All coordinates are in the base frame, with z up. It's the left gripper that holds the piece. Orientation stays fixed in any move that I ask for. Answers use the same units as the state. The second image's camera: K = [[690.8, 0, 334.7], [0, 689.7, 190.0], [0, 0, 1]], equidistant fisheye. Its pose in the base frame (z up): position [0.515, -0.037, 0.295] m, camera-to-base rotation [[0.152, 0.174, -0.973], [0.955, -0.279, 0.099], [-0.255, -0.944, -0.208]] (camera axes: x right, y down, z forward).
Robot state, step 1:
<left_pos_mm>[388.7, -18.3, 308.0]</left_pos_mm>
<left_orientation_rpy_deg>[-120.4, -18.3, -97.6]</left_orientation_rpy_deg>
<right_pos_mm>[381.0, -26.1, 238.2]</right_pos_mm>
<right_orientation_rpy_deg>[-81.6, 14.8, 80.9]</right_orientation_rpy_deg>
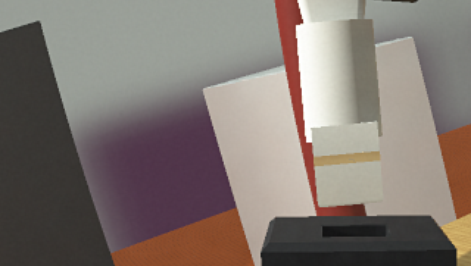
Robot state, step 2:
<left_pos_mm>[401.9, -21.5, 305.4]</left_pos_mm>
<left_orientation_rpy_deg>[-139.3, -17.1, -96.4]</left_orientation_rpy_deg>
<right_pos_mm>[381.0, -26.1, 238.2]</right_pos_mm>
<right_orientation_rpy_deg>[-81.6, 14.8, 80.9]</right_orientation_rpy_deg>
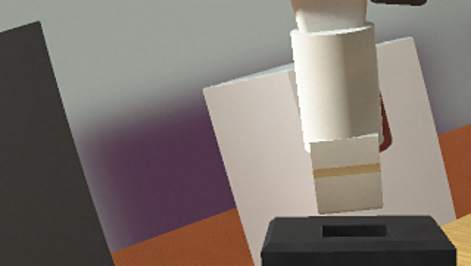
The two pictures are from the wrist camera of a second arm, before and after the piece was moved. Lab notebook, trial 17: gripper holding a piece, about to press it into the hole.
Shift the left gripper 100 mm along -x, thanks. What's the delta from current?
[-100.0, 0.0, 0.0]

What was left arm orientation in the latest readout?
[-139.3, -17.1, -96.4]

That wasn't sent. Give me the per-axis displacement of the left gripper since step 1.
[13.2, -3.2, -2.6]
